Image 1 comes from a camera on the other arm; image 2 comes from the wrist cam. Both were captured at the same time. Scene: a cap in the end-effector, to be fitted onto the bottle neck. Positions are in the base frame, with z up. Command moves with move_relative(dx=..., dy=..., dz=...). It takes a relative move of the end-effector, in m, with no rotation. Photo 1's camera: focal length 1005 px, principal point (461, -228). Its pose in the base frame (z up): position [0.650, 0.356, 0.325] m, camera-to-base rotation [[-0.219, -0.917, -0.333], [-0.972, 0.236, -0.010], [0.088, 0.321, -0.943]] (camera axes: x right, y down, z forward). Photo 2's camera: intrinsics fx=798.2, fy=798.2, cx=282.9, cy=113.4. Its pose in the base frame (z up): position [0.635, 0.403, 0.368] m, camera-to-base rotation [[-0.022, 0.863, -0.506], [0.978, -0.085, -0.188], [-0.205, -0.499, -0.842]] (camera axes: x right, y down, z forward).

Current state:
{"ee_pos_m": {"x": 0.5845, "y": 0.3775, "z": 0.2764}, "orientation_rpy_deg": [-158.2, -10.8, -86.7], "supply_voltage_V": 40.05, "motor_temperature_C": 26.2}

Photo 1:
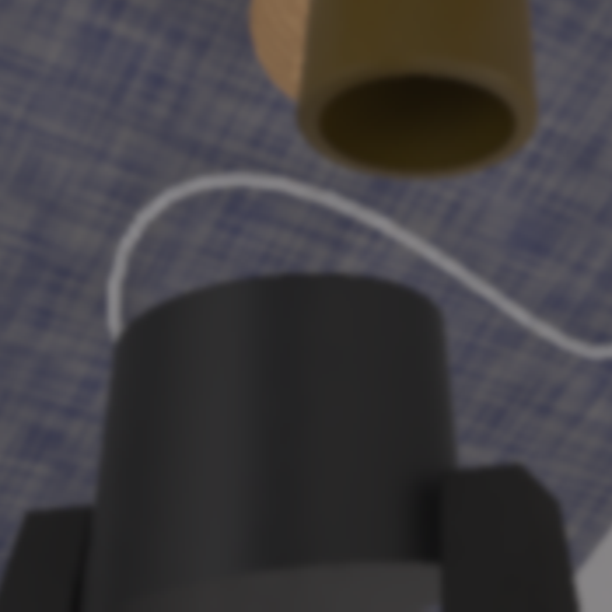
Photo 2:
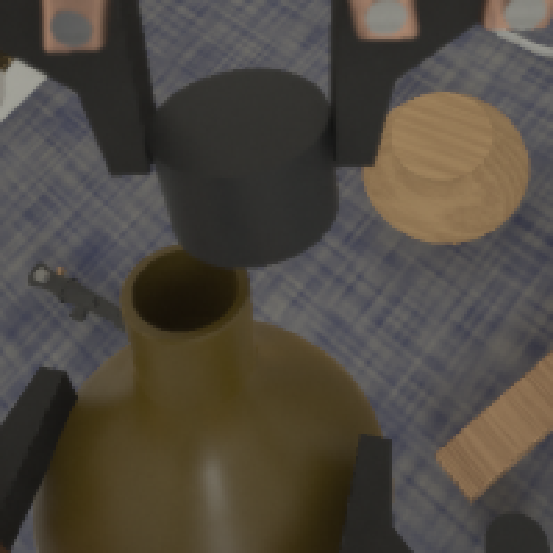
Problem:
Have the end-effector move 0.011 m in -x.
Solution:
move_relative(dx=-0.0110, dy=0.0000, dz=0.0000)
